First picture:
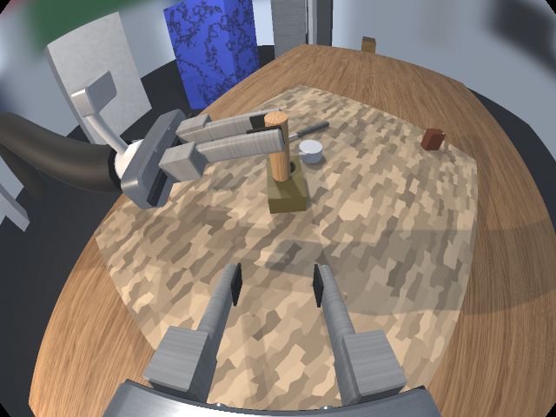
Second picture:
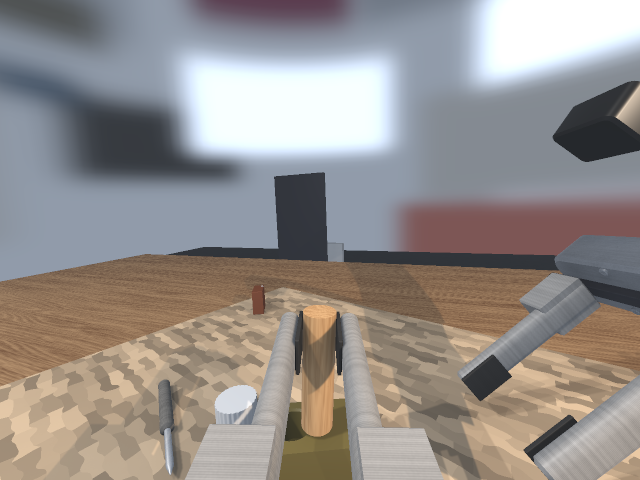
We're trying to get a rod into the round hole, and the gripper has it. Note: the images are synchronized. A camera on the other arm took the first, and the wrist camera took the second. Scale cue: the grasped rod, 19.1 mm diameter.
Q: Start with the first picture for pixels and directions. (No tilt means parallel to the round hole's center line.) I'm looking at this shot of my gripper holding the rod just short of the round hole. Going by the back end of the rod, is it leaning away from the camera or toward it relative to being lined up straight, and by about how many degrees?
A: Toward the camera, 4°
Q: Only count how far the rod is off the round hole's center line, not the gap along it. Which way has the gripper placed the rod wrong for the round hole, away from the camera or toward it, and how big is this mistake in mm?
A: Toward the camera, 15 mm.
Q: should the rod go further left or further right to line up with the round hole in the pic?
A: further right
